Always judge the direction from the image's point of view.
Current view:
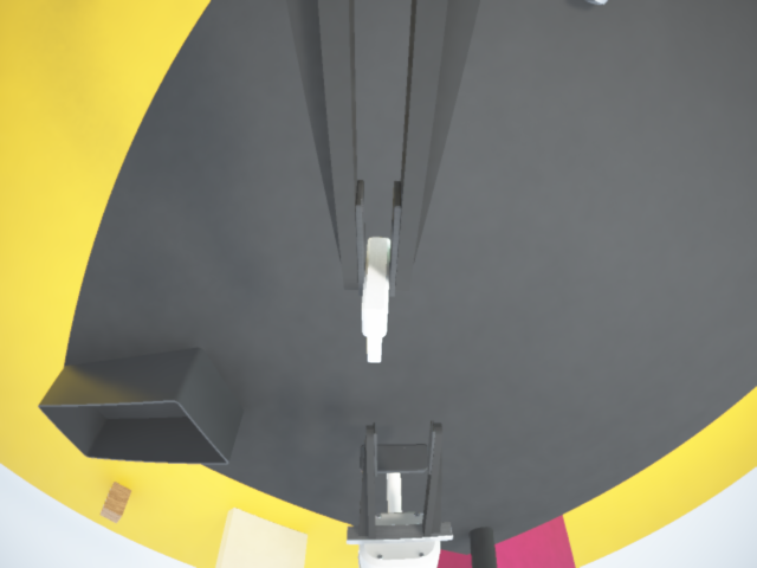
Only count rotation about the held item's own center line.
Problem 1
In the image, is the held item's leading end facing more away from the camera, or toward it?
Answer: away
